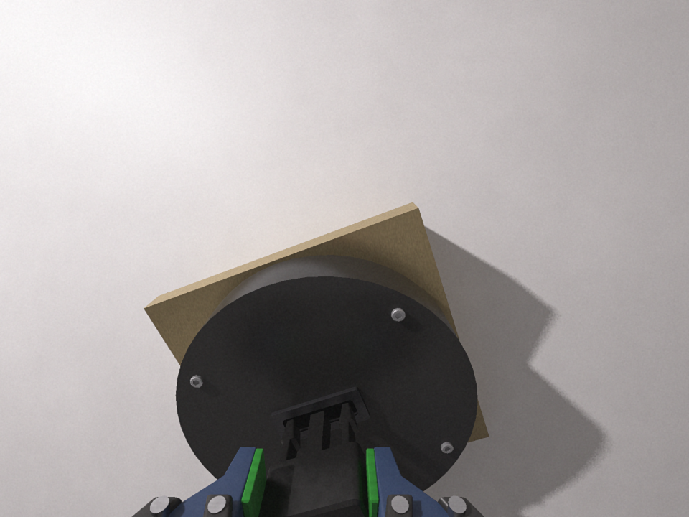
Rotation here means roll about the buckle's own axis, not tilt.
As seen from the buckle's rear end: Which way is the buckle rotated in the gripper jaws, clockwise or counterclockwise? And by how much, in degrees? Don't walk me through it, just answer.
Counterclockwise, 21°

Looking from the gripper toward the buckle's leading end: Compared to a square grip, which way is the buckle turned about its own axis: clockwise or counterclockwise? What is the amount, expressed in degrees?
Counterclockwise, 21°

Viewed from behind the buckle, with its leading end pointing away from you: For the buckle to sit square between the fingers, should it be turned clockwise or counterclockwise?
Clockwise

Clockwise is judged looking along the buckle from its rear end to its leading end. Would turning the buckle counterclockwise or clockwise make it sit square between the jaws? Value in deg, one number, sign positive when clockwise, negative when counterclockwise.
21
